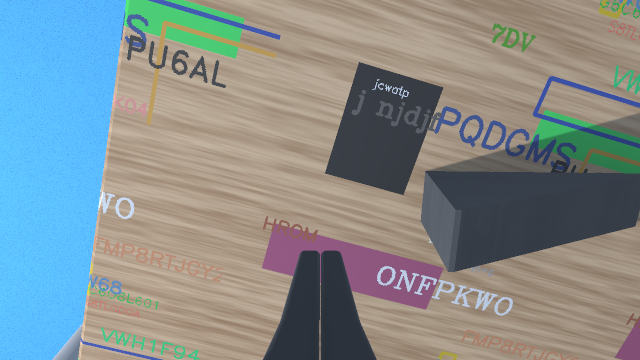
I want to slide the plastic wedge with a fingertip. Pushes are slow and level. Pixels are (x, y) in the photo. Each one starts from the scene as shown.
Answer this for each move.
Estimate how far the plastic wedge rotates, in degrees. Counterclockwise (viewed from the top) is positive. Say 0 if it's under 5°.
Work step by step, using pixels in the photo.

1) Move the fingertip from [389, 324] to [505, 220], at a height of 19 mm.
Center of mass: [513, 210]
Looking along the push, its line passes 2 mm left of the center of mass.
The fingertip meets that side 41° from head-on, so it slides along it, and the force ends up left of the center of mass.
That turns it clockwise.
Answer: -10

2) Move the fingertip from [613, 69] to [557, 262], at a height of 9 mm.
Center of mass: [513, 210]
Looking along the push, its line passes 25 mm left of the center of mass.
Pushing on the left turns it clockwise.
Answer: -49

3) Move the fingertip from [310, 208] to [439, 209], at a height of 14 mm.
Center of mass: [513, 210]
The line of the push goes through the center of mass.
That leaves almost no lever to turn it.
Answer: 0
